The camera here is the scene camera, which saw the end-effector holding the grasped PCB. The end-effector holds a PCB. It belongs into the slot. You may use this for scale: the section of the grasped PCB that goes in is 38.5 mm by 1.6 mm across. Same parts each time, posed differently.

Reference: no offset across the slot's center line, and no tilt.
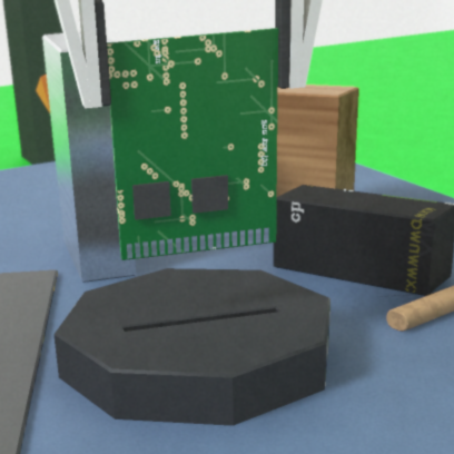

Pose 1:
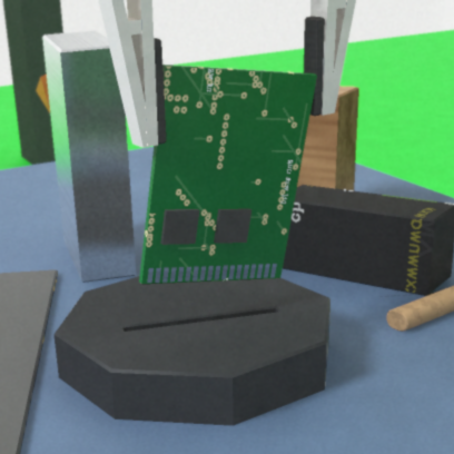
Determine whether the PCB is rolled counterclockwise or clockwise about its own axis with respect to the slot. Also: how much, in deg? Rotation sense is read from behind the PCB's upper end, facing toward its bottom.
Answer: counterclockwise, 13°
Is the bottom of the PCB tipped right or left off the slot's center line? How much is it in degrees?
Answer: left, 9°
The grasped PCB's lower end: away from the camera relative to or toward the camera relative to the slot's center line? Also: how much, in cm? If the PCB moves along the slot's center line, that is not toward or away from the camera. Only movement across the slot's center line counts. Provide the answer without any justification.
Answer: toward, 0.24 cm
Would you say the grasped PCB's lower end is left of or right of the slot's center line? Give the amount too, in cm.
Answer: right, 0.29 cm
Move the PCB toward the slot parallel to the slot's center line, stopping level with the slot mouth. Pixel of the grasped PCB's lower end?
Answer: (213, 322)
